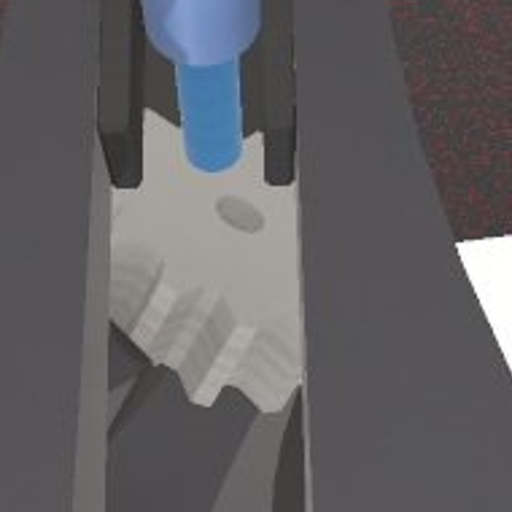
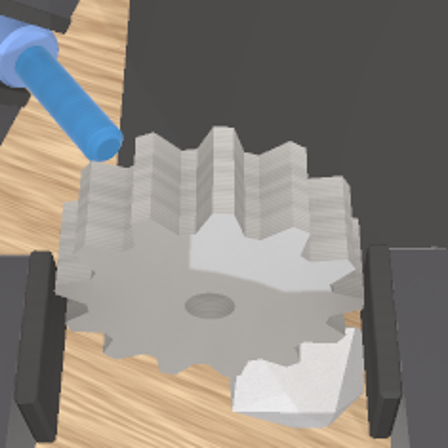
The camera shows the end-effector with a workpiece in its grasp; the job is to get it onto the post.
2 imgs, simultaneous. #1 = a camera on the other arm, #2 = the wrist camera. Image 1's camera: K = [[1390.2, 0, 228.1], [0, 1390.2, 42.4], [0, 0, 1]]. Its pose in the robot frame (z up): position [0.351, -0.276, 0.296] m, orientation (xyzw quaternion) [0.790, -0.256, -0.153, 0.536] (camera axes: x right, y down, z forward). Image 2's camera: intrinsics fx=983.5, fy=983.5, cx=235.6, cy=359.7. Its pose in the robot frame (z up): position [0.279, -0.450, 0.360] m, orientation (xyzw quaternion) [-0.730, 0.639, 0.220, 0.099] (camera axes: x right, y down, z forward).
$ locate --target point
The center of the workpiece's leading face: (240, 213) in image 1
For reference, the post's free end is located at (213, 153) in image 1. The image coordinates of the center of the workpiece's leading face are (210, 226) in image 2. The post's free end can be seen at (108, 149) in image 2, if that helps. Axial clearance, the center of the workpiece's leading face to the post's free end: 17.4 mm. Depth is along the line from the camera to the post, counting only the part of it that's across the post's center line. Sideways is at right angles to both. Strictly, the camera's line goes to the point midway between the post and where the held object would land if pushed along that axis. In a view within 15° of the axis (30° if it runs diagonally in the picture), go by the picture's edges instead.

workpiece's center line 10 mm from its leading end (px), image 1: (201, 280)
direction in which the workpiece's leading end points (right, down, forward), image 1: [0.41, -0.79, -0.46]
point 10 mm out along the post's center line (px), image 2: (151, 198)
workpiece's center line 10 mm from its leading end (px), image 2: (210, 298)
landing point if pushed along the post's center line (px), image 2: (133, 140)
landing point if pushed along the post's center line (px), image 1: (234, 125)
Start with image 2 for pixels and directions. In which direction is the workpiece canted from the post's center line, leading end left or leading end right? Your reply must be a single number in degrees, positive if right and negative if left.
+34
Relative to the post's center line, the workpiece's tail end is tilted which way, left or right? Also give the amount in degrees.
left, 34 deg
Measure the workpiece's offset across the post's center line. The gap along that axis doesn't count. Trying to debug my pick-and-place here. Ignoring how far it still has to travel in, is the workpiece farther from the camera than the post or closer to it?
Farther
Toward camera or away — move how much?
2.0 mm toward the camera.
